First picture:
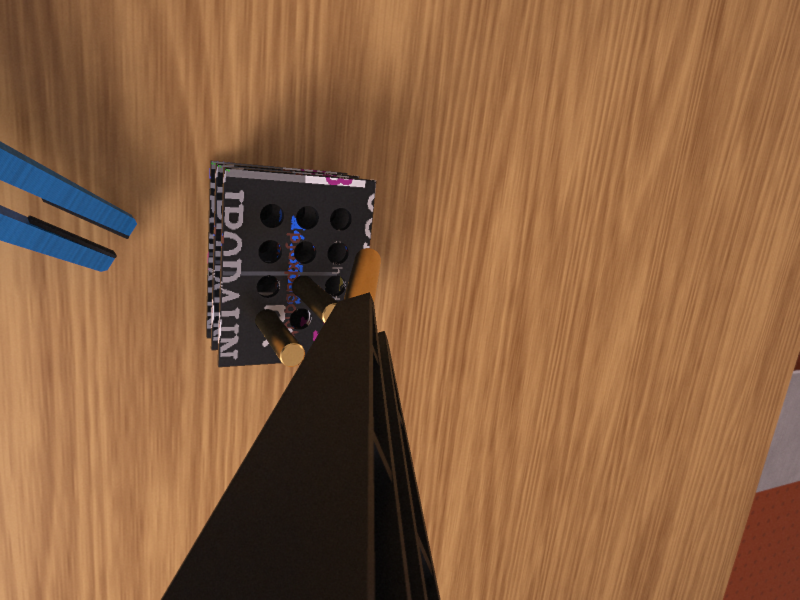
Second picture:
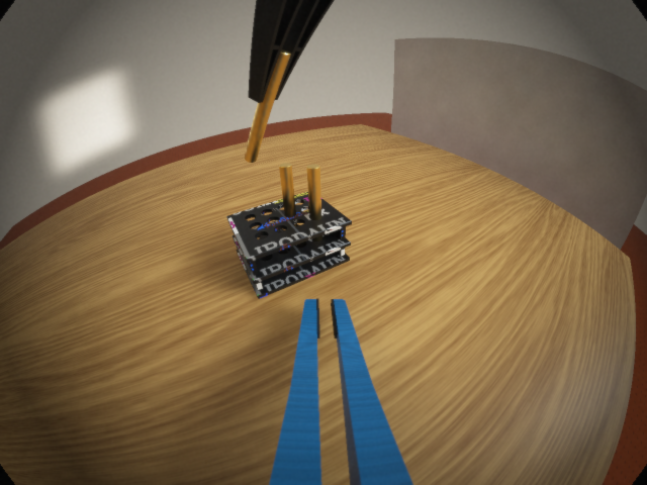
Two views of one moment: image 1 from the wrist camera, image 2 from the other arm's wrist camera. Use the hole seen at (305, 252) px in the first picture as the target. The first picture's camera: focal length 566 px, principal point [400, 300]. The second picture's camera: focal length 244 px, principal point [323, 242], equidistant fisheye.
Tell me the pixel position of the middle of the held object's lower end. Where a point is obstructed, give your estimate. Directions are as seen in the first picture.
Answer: [368, 259]
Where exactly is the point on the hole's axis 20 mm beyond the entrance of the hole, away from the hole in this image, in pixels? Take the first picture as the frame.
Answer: [323, 265]
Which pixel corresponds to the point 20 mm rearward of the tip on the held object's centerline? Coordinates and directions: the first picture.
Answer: [361, 290]
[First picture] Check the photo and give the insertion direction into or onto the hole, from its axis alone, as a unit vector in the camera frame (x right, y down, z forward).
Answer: [-0.43, -0.28, 0.86]
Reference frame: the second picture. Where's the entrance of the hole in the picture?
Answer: [273, 219]
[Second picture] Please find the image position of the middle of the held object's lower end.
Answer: [250, 158]
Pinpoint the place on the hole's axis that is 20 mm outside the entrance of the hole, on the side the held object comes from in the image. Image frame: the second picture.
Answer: [268, 191]
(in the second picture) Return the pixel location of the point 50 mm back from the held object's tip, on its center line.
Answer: [273, 77]
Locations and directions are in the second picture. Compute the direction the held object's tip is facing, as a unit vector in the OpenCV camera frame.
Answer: [-0.38, 0.54, 0.75]
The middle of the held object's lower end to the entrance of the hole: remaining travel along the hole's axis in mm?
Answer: 40.5 mm
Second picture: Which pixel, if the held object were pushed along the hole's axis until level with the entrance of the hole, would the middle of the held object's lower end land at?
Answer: [260, 218]
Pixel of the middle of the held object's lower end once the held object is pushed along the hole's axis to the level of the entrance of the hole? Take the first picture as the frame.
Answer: [323, 234]
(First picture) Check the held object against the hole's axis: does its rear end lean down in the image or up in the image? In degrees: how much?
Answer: Down, 9°
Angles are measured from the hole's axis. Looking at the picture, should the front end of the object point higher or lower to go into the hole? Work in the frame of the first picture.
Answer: lower
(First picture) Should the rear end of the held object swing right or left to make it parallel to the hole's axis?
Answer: Right
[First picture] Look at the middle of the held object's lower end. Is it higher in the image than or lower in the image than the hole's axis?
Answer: Higher
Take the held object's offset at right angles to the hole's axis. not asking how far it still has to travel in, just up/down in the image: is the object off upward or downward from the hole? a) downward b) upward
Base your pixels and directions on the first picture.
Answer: b
